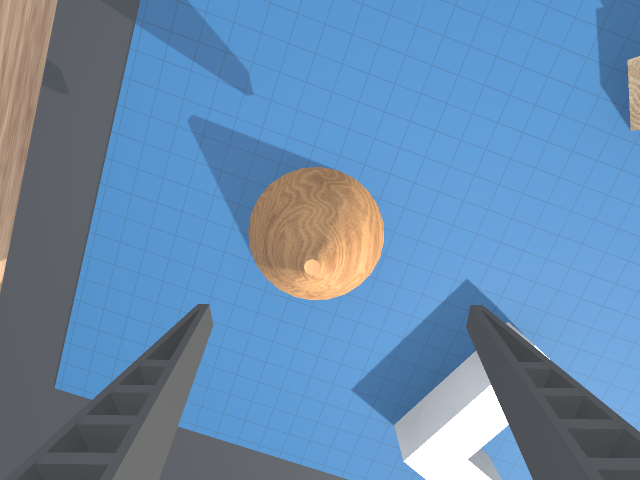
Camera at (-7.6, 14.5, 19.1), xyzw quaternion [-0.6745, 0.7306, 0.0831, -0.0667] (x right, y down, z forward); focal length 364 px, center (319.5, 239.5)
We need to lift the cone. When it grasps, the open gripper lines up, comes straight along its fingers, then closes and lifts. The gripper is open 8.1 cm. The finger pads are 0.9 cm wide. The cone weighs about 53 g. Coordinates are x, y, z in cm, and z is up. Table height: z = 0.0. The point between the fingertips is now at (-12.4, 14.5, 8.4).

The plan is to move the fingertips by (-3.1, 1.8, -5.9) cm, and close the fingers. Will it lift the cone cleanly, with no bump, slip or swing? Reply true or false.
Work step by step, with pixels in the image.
Open fingertips: (221, 327) and (385, 327)
Their height above the table: 2.4 cm
Way in: clear.
Between the pads: nothing. They close 1.8 cm to the side of it.
Answer: false
